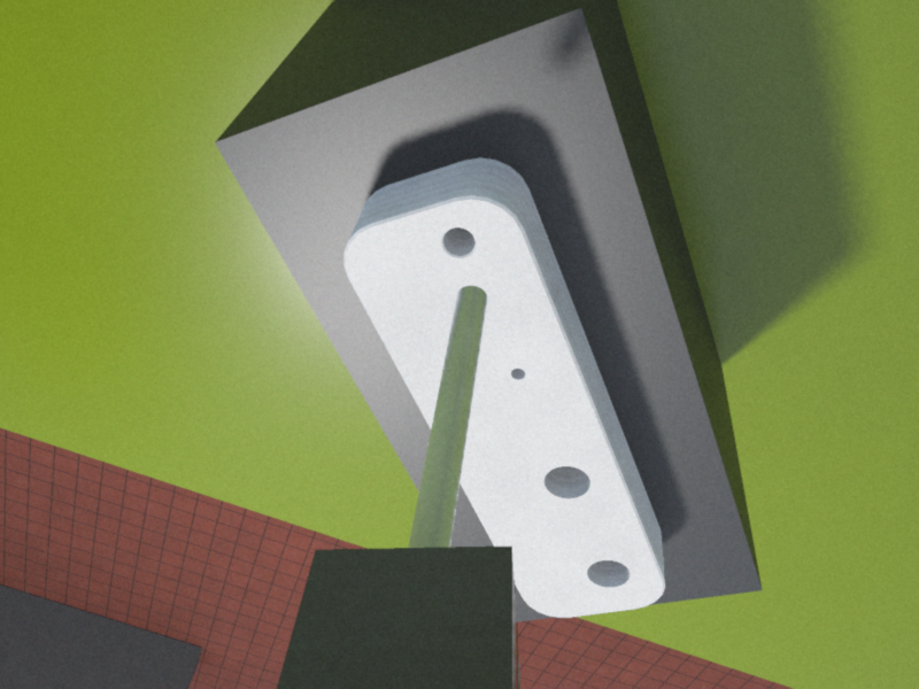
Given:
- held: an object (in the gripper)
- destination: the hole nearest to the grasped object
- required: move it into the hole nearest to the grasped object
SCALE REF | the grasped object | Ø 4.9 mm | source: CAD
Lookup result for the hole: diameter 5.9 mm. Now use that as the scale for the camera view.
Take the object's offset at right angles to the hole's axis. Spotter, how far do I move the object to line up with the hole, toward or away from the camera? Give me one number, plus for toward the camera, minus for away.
-5 mm

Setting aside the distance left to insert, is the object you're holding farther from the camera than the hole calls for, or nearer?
Nearer

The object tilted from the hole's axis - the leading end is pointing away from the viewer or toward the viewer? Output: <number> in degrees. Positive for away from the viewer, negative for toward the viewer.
-5

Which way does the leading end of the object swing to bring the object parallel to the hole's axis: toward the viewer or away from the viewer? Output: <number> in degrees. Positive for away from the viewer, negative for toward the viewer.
5

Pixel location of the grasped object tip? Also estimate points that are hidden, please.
(472, 294)

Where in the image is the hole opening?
(458, 242)

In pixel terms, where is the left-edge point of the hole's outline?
(442, 239)

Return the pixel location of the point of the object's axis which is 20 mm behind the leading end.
(457, 384)

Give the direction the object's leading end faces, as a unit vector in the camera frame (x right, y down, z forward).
[0.13, -0.67, 0.73]

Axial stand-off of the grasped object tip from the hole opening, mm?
22 mm

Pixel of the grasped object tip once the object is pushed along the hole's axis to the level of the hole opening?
(486, 226)
